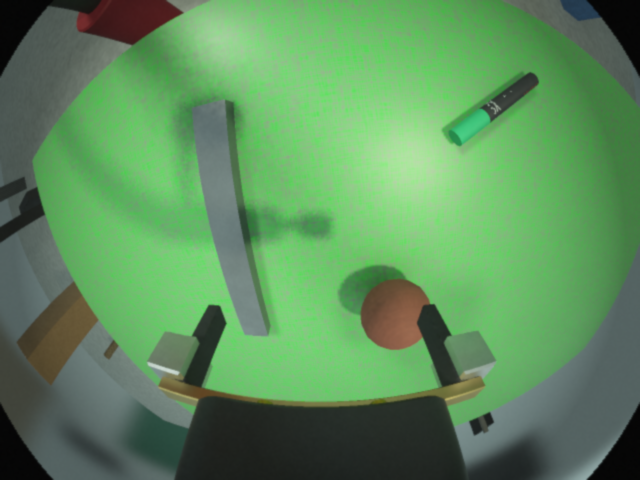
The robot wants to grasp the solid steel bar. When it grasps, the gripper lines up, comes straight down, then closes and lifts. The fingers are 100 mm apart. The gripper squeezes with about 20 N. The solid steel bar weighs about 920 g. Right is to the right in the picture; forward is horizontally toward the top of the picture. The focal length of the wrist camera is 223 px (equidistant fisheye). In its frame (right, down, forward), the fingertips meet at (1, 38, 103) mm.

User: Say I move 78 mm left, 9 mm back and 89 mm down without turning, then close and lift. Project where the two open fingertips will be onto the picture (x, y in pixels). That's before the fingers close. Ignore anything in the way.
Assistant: (187, 247) and (288, 248)

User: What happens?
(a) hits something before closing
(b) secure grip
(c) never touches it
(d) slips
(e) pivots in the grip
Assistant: b

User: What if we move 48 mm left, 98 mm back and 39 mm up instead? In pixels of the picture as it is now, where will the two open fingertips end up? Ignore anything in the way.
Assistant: (195, 424) and (324, 442)

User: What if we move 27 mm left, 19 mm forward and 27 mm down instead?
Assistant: (193, 255) and (363, 256)

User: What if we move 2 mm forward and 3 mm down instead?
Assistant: (225, 306) and (418, 306)

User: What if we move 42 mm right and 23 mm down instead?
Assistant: (306, 290) and (462, 283)

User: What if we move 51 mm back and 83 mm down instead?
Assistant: (267, 291) and (375, 291)

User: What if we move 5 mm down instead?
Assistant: (227, 307) and (415, 306)

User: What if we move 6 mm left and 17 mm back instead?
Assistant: (223, 334) and (400, 336)

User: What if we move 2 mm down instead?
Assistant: (225, 310) and (417, 310)
